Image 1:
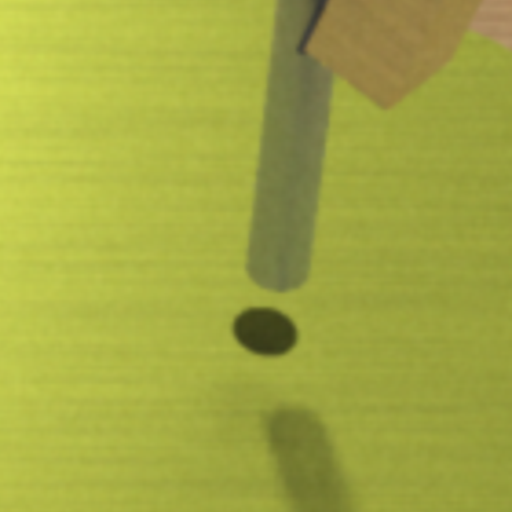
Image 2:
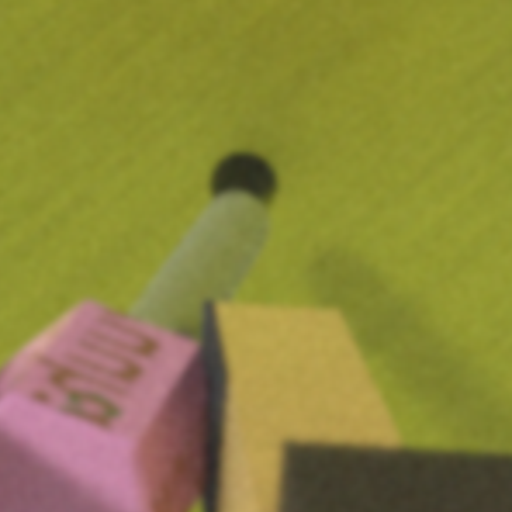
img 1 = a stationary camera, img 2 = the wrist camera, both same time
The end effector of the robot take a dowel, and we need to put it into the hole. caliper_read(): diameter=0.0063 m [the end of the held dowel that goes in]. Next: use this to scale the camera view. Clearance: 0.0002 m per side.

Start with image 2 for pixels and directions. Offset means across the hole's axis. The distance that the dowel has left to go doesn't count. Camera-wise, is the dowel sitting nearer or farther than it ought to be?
farther
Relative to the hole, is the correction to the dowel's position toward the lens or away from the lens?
Toward the lens
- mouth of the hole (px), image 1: (265, 331)
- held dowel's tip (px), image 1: (277, 269)
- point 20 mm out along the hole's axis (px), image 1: (296, 198)
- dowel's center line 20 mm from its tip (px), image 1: (295, 122)
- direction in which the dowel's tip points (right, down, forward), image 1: [0.04, 0.78, 0.62]
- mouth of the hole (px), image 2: (243, 184)
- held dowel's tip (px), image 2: (237, 225)
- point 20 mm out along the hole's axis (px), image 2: (226, 243)
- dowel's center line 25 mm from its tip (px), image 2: (184, 302)
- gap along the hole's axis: 10.5 mm
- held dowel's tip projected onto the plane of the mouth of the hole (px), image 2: (246, 195)
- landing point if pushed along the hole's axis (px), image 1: (261, 338)
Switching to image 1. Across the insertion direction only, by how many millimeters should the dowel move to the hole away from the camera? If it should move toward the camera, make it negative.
+1.0 mm
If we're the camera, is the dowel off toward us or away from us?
toward us
